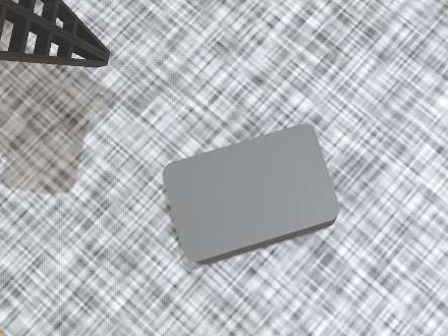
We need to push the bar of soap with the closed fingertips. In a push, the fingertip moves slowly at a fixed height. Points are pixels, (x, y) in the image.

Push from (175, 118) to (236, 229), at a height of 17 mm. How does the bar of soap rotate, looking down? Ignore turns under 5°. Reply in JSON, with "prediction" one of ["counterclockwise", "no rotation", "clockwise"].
{"prediction": "counterclockwise"}

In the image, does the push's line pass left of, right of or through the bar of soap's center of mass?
Left of it

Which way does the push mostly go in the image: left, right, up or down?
down
